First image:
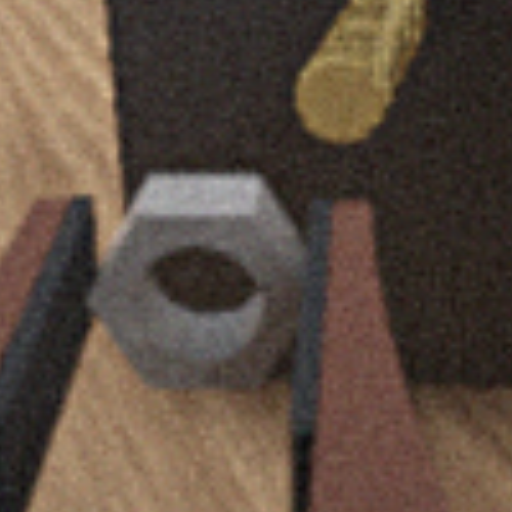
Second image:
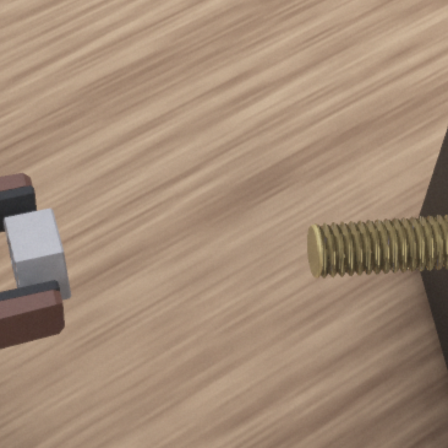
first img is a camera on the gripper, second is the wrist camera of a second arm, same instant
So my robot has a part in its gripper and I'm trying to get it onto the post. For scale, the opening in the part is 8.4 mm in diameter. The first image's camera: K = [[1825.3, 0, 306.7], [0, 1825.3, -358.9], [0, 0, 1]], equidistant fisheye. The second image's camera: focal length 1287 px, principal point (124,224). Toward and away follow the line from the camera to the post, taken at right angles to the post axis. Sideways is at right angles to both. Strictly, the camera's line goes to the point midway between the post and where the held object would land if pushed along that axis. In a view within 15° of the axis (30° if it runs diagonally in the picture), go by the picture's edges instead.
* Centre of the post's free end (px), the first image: (339,100)
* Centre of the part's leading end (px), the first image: (207,261)
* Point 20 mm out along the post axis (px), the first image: (292,181)
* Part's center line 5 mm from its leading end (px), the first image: (200,292)
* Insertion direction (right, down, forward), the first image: [0.19, -0.07, 0.98]
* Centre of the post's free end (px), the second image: (312,251)
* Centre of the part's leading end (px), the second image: (60,253)
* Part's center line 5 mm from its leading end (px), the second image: (25,261)
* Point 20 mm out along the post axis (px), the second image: (173,261)
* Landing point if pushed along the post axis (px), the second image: (309,236)
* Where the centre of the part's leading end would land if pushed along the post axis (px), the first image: (309,100)
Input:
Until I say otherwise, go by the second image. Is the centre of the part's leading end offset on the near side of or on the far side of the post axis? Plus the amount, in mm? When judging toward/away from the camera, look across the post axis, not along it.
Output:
Far side, 1.5 mm
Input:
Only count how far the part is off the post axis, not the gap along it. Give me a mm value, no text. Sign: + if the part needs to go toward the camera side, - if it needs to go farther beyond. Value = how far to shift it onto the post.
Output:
1.5
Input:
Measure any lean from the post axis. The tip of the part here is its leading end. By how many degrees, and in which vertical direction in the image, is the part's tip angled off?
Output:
8° up
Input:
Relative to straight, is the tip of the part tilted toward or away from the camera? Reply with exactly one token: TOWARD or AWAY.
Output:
AWAY
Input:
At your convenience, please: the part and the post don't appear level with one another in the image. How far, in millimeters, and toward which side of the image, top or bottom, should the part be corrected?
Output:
Toward the bottom, 2.2 mm
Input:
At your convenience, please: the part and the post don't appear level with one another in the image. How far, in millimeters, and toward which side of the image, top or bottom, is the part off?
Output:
Toward the top, 2.2 mm
